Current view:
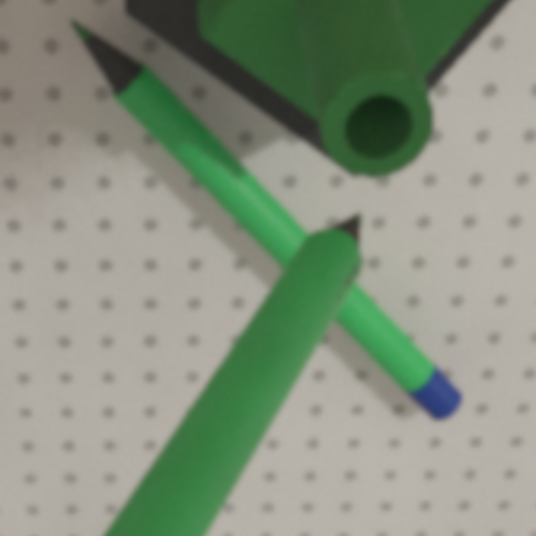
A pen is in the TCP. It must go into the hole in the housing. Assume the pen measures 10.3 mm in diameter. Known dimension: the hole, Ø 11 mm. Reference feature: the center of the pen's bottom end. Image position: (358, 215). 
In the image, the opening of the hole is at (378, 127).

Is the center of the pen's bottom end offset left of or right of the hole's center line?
Left
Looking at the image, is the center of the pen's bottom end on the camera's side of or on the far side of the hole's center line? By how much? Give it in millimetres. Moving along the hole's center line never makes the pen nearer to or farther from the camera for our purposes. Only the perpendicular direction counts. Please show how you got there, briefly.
Leading end at (358, 215), hole at (378, 127)
Gap along the axis ≈ 4.7 mm
Pushed straight in, it lands at (355, 201)
Its miss has a component of 64.1 px away from the camera
Scale that way ≈ 5.58 px/mm
Offset = 64.1 / 5.58 = 11.5 mm
Answer: 11.5 mm to the far side
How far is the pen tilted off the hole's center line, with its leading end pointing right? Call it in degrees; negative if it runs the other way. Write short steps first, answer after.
Leading end at (358, 215)
50 mm back along its center line: (270, 354)
If it were straight, that would be at (400, 390)
The difference has a component of 115.0 px left
At about 7.27 px/mm, that's 115.0 / 7.27 = 15.8 mm
Its rear end leans asin(15.8 / 50) = 18° that way, so its leading end points right
Answer: +18
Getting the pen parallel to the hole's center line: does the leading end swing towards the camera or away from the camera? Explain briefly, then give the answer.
Leading end at (358, 215)
50 mm back along its center line: (270, 354)
If it were straight, that would be at (400, 390)
The difference has a component of 56.1 px towards the camera
At about 5.95 px/mm, that's 56.1 / 5.95 = 9.4 mm
Its rear end leans asin(9.4 / 50) = 11° that way, so its leading end points away from the camera
Answer: Towards
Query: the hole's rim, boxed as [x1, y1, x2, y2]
[344, 94, 412, 159]
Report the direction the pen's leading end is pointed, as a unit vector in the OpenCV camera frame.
[0.35, -0.57, 0.74]
